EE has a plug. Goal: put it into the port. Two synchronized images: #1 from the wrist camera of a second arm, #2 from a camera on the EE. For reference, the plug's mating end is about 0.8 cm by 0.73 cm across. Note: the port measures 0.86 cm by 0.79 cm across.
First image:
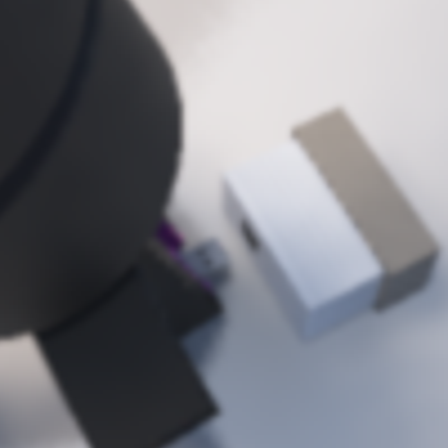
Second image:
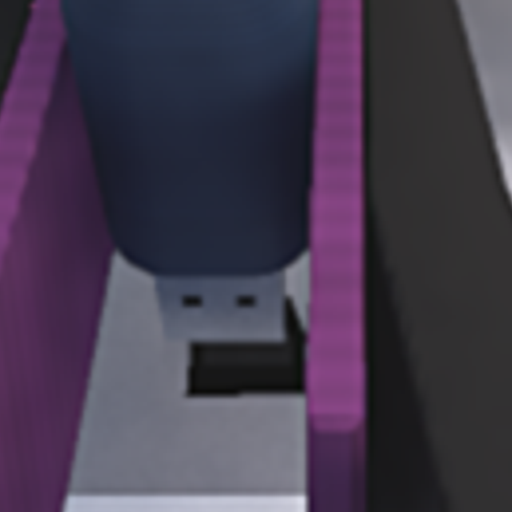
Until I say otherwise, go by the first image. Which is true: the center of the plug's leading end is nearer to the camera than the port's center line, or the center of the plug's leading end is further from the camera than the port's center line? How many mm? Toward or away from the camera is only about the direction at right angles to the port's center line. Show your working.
The first image: leading end at [223, 254], port at [250, 237]
The second image: leading end at [227, 291], port at [247, 344]
Let g be the gap along the axis, d the offset away from the first image's camera, and s the offset downward in the first image
s ≈ 0.8 mm
In the first image it looks 8.0 mm out along the axis: 0.97 g + 0.25 d = 8.0
In the second image it looks 3.6 mm out along the axis: 0.44 g + 0.77 d + 0.47 s = 3.6
Solving: g = 8.4 mm, d = -0.6 mm
=> Nearer, 0.6 mm

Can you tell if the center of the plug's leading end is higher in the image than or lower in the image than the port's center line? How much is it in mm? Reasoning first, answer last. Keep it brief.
Leading end at [223, 254], port at [250, 237]
Gap along the axis ≈ 8.4 mm
Pushed straight in, it lands at [252, 240]
Its miss has a component of 3.3 px toward the bottom of the picture
Scale that way ≈ 3.83 px/mm
Offset = 3.3 / 3.83 = 0.9 mm
=> Lower, 0.9 mm
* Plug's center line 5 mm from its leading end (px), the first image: [206, 262]
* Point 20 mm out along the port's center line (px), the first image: [182, 270]
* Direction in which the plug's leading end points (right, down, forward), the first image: [0.88, -0.41, 0.25]
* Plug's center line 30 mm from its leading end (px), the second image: [197, 31]
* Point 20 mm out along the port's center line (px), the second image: [233, 200]
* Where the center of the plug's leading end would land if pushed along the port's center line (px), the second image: [233, 347]
